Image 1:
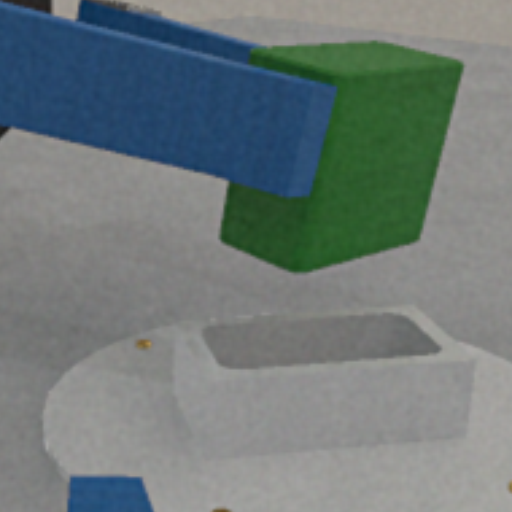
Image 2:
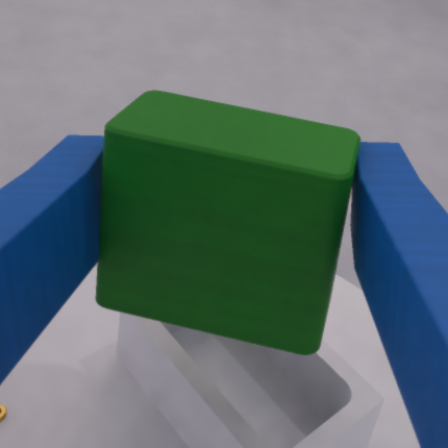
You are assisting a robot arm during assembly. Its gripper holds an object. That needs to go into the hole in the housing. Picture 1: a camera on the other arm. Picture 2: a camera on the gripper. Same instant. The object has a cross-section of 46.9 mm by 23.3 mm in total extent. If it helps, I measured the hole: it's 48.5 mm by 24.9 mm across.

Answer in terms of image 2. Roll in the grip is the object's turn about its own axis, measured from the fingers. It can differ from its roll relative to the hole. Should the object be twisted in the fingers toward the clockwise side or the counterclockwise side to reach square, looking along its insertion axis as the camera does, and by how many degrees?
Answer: the counterclockwise side, 9 degrees
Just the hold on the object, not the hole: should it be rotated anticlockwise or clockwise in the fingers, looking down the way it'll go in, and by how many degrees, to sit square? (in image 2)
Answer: Anticlockwise, 9°
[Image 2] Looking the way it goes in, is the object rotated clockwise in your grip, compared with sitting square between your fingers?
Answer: Yes
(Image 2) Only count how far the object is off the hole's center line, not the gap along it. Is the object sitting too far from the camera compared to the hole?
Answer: No
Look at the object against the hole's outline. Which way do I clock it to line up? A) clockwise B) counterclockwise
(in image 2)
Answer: A
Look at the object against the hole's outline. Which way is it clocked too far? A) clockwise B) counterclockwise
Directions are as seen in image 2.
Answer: B
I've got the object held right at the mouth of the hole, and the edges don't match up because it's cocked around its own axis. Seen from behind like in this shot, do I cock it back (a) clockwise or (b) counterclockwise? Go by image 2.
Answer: a
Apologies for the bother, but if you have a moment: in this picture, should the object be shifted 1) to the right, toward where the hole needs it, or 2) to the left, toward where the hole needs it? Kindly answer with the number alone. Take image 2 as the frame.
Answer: 1
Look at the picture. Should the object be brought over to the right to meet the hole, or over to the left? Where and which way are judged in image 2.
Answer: right
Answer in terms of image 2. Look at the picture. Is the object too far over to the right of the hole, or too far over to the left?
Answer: left
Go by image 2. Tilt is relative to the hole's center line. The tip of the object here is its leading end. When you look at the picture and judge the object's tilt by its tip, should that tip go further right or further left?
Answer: The tip should go further left.
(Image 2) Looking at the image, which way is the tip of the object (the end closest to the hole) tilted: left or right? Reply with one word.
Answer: right
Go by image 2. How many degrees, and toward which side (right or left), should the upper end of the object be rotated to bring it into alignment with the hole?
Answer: 3° to the right
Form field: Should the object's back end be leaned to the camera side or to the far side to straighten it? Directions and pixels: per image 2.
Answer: The back end should be leaned 7° to the camera side.
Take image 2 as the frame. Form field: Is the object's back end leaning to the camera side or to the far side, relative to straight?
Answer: The back end leans 7° to the far side.
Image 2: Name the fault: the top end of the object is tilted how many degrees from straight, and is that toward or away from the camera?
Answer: 7 degrees away from the camera
